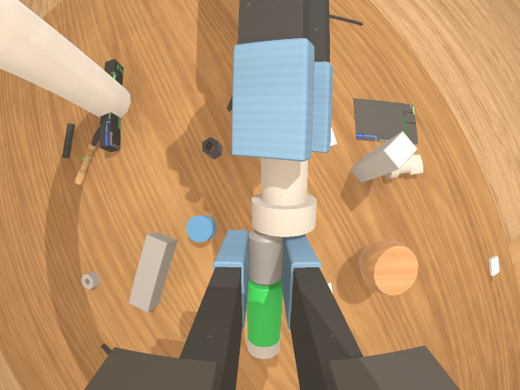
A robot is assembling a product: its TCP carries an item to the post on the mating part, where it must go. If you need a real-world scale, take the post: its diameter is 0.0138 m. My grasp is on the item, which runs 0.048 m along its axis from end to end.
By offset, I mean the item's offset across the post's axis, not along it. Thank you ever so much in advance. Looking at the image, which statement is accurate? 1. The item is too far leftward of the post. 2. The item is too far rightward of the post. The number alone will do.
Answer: 2
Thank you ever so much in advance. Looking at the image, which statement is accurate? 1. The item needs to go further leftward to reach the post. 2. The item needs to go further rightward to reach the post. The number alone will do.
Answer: 1
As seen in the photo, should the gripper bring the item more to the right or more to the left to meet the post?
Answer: It should bring it more to the left.
